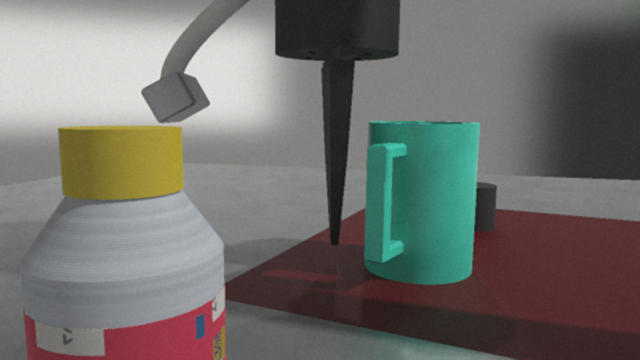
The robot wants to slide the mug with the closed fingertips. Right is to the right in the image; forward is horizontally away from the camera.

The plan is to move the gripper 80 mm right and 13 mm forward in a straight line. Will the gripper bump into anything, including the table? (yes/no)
yes
